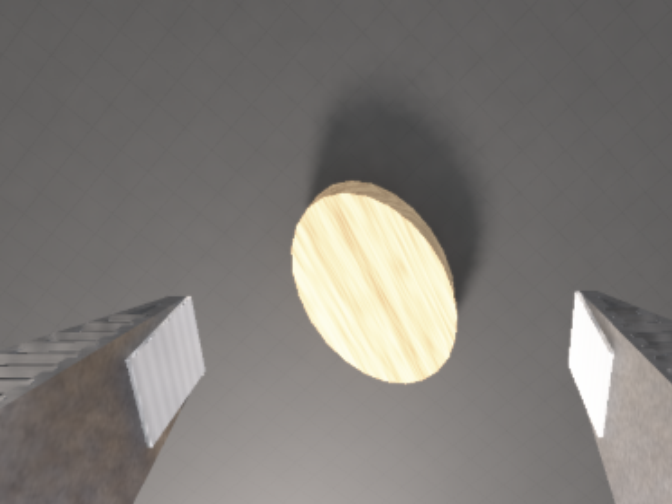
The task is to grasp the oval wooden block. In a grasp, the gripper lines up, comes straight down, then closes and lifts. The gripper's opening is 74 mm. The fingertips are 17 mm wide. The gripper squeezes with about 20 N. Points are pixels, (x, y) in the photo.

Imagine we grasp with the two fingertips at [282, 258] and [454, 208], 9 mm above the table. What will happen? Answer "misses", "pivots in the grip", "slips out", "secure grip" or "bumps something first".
secure grip
